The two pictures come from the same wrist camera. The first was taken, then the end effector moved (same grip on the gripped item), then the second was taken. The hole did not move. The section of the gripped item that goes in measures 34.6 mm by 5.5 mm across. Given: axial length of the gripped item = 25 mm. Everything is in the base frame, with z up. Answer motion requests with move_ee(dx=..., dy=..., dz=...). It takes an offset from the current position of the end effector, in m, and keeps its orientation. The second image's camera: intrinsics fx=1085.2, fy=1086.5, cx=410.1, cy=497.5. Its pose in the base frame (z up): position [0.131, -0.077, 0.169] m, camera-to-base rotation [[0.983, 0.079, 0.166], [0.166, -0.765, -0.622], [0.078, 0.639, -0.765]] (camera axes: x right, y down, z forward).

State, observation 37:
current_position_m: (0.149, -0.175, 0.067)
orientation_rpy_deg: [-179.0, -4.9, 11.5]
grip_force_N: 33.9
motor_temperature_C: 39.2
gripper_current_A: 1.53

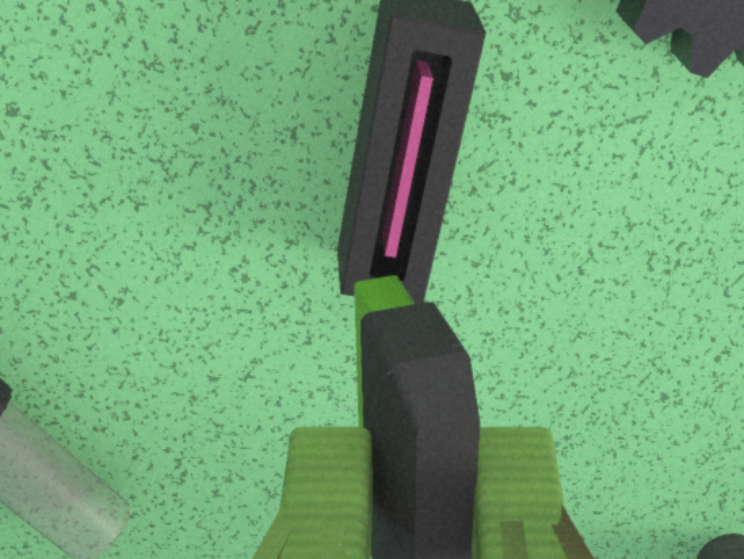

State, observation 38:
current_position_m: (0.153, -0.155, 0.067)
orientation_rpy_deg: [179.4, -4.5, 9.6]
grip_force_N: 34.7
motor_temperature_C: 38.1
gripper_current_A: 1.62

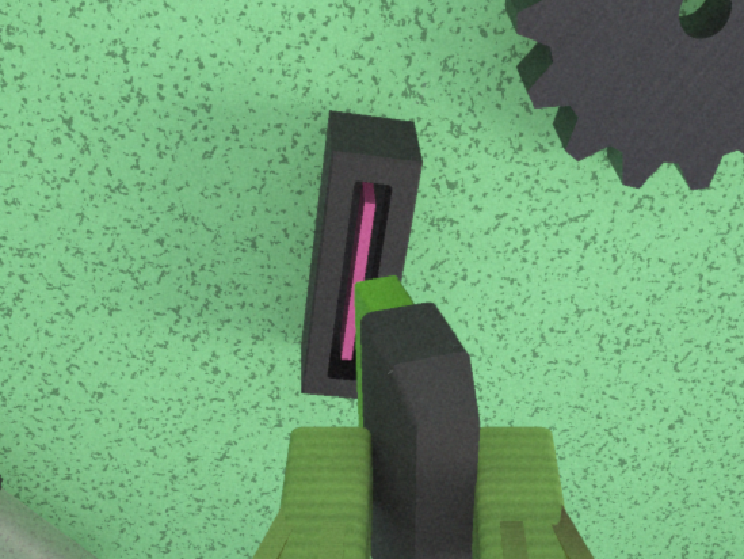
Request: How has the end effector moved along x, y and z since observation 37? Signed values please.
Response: (0.004, 0.020, 0.000)

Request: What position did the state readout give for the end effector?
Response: (0.153, -0.155, 0.067)

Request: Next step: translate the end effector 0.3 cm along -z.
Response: move_ee(dx=0.000, dy=0.000, dz=-0.003)

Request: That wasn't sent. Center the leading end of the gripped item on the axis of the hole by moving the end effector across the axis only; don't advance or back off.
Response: move_ee(dx=0.000, dy=-0.005, dz=0.000)
